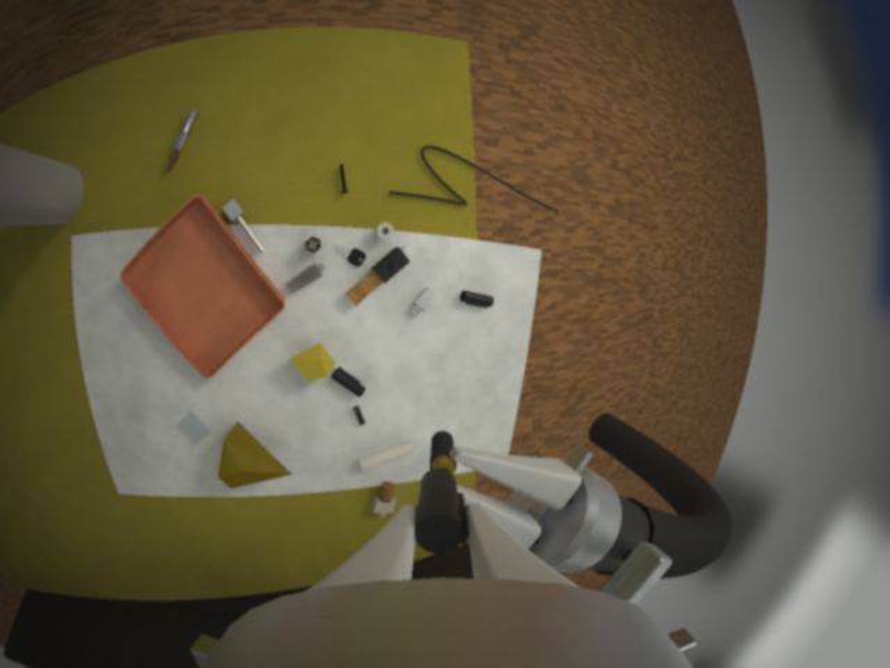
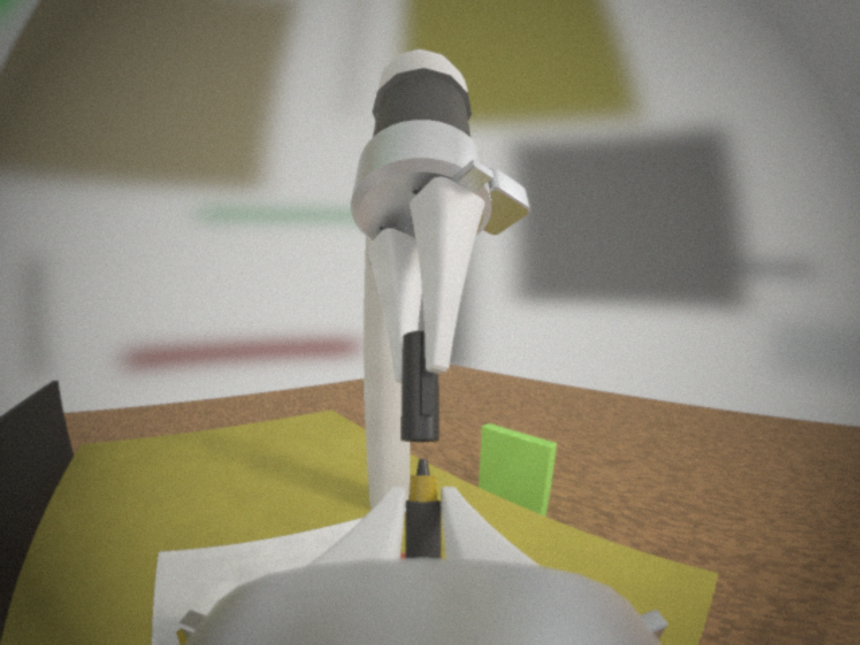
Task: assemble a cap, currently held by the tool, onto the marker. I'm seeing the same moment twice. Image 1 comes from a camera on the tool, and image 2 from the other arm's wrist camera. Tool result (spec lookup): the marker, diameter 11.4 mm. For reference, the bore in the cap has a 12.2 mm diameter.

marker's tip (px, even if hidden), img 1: [443, 478]
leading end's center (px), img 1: [438, 483]
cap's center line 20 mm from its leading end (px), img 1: [438, 502]
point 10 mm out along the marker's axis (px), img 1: [443, 486]
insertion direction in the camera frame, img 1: [0.00, 0.00, 1.00]
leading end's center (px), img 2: [420, 440]
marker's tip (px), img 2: [422, 458]
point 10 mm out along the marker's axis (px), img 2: [422, 434]
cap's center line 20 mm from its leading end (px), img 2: [420, 393]
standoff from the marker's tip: 7.4 mm
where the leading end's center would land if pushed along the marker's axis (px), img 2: [420, 458]
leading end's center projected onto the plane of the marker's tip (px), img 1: [438, 477]
